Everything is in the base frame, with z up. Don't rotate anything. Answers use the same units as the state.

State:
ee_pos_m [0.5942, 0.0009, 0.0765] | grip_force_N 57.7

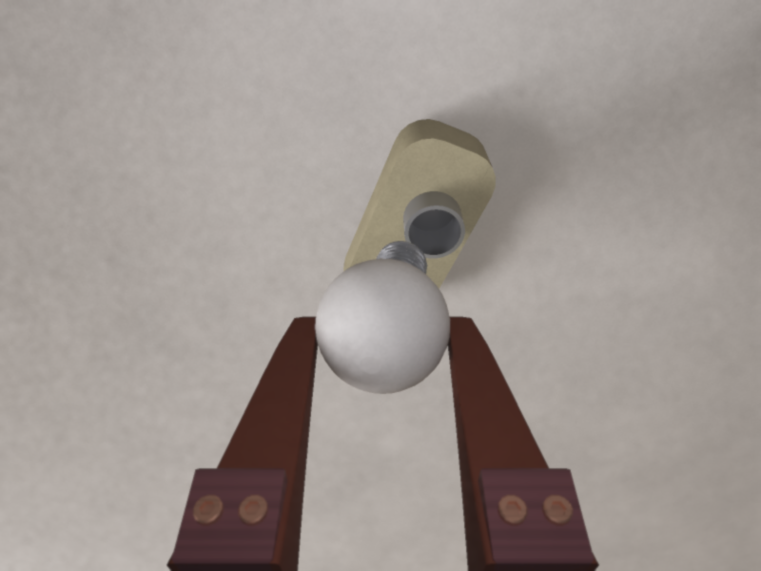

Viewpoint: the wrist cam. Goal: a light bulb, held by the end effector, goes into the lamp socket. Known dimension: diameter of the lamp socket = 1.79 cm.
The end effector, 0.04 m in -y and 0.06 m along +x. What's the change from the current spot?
[0.0600, -0.0400, 0.0000]
